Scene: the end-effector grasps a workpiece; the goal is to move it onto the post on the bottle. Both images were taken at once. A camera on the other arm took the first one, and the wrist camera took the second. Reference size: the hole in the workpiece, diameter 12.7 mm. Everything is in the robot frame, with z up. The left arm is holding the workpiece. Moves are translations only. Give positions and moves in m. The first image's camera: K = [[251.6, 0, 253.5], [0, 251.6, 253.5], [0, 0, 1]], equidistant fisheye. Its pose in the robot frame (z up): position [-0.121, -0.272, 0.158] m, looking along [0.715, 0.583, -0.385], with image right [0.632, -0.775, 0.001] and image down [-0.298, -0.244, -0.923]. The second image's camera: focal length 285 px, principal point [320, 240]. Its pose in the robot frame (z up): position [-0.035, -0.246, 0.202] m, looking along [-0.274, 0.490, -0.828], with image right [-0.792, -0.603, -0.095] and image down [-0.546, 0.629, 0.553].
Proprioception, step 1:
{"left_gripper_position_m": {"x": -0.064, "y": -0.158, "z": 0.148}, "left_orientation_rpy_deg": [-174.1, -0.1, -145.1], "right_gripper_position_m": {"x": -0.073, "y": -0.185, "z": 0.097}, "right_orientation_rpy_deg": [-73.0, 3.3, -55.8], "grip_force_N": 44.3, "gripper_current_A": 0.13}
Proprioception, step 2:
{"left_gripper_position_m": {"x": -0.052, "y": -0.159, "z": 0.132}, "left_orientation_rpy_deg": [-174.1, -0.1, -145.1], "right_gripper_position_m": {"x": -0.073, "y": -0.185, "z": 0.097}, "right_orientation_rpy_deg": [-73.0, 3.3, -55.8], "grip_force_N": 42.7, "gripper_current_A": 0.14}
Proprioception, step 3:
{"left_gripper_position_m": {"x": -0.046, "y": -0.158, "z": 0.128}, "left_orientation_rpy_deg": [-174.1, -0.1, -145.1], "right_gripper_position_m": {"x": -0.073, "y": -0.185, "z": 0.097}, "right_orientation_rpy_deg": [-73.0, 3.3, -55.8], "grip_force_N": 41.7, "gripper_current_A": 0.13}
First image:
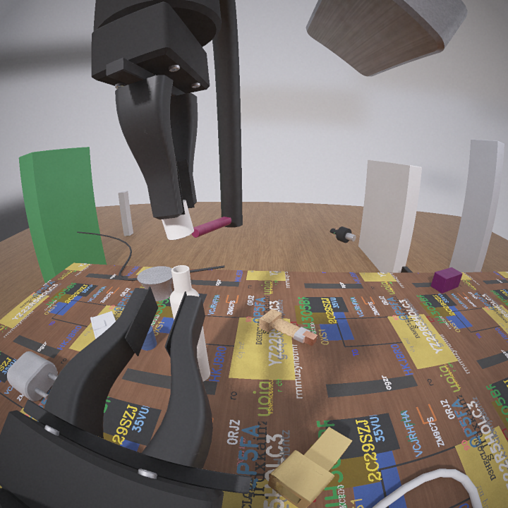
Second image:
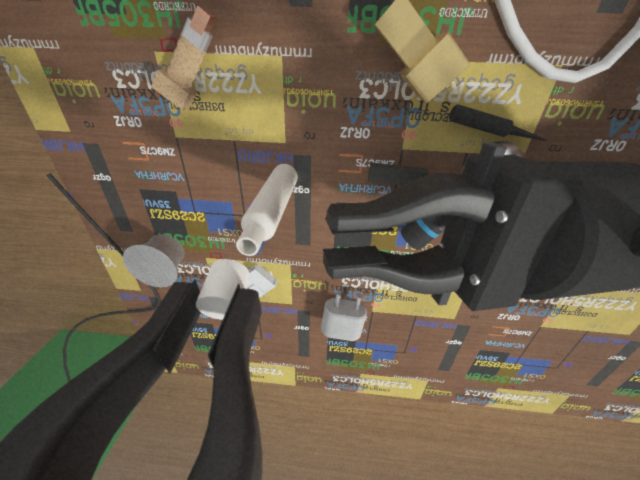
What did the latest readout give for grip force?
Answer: 41.7 N
